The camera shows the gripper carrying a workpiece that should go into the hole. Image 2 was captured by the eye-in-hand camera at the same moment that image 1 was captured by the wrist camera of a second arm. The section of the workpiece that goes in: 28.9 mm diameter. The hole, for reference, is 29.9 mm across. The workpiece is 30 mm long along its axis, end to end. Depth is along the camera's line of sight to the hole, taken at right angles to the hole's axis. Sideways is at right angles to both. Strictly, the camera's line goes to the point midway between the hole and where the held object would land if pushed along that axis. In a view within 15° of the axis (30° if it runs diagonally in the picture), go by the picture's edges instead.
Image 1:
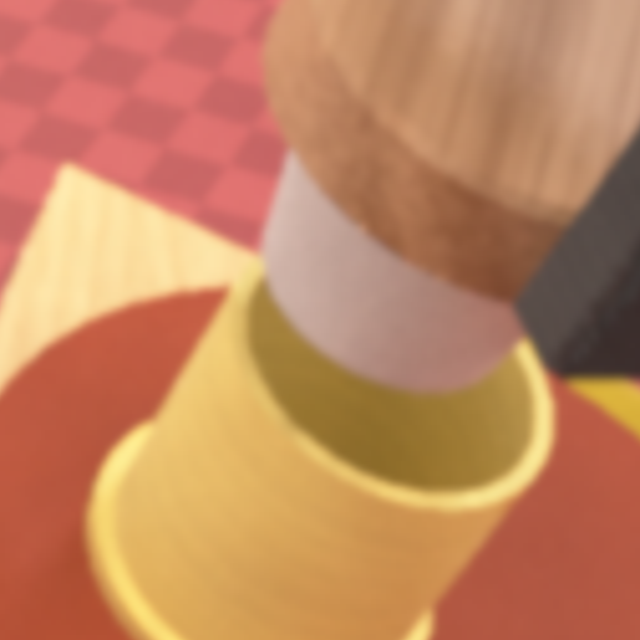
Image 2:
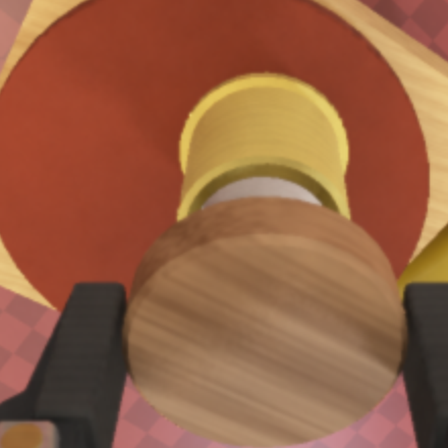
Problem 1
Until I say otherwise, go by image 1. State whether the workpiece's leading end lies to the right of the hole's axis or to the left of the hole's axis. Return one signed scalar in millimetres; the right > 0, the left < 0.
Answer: -4

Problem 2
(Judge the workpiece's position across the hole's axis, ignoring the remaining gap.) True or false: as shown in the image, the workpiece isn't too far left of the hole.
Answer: False

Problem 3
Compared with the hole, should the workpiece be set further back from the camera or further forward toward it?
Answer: Further back

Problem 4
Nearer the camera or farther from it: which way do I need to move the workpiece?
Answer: Farther from it.

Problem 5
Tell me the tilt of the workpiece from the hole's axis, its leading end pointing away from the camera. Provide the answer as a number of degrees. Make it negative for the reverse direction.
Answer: 0

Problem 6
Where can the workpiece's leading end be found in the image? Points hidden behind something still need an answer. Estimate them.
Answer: (385, 288)

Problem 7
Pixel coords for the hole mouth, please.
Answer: (392, 366)

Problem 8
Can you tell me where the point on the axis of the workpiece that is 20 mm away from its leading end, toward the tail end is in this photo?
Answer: (484, 130)

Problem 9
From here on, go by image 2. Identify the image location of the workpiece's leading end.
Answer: (262, 238)

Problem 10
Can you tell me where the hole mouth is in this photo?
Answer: (263, 233)

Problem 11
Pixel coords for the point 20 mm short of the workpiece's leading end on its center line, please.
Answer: (264, 311)

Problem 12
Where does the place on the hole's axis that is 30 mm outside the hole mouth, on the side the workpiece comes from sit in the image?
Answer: (263, 339)

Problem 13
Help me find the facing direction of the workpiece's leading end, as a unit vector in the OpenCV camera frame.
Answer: [-0.02, -0.61, 0.79]

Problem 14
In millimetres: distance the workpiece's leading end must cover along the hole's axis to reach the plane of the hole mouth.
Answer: 11 mm

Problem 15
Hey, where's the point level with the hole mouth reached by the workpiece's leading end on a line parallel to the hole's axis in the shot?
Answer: (262, 204)

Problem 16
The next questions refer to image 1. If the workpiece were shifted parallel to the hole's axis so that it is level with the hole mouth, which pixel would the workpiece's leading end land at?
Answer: (334, 366)
